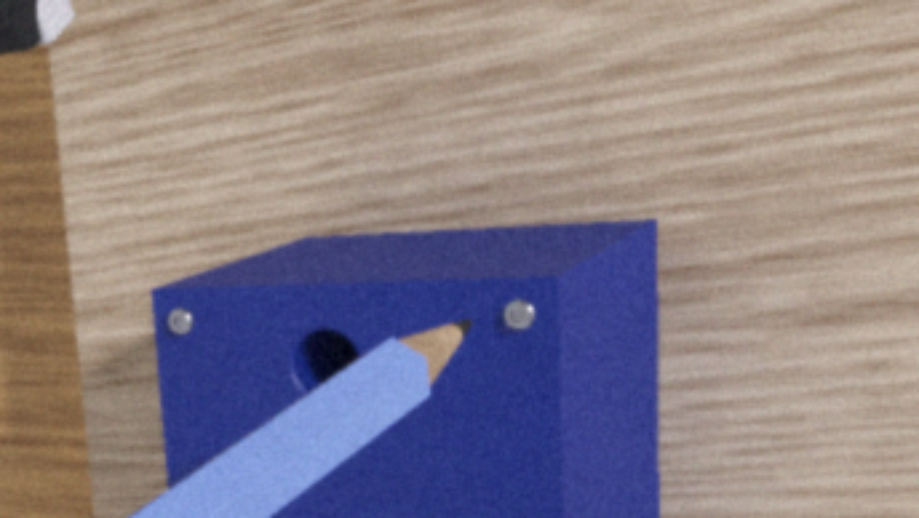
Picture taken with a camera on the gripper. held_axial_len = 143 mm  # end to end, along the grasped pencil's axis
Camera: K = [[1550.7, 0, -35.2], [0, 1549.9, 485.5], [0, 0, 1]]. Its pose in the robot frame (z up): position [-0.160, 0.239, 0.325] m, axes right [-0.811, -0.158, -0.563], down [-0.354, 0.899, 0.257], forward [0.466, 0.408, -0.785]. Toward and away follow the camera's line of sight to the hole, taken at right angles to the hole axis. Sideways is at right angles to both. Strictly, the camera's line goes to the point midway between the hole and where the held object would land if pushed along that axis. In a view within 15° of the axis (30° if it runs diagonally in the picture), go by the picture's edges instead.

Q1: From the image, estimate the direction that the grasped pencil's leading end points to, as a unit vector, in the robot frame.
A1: [-0.11, -0.21, -0.97]

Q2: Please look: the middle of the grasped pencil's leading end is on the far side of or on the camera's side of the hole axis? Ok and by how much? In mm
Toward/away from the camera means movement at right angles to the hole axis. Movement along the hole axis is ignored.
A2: camera's side, 31.1 mm

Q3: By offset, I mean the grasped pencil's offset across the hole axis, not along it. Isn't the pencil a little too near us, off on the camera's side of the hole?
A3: Yes

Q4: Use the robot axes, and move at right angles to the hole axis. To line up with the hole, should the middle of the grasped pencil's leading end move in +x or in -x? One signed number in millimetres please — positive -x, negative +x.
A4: -24.9

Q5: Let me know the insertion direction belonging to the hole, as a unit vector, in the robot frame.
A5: [0.00, 0.00, -1.00]

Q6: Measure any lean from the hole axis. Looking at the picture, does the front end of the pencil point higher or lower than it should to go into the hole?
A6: higher

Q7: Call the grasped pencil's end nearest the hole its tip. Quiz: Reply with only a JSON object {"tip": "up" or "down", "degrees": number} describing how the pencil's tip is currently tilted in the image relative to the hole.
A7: {"tip": "up", "degrees": 4}

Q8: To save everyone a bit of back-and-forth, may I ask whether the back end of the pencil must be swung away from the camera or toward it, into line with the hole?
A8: Toward
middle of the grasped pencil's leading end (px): (468, 322)
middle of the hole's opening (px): (325, 365)
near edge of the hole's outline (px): (354, 349)
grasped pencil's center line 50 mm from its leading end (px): (271, 465)
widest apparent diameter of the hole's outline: 70 px
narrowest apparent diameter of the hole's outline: 65 px
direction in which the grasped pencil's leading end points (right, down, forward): [0.67, -0.40, 0.63]
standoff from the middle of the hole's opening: 20.8 mm
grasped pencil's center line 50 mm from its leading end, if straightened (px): (332, 399)
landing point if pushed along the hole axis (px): (511, 298)
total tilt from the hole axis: 14°
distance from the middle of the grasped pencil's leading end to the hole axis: 31.5 mm
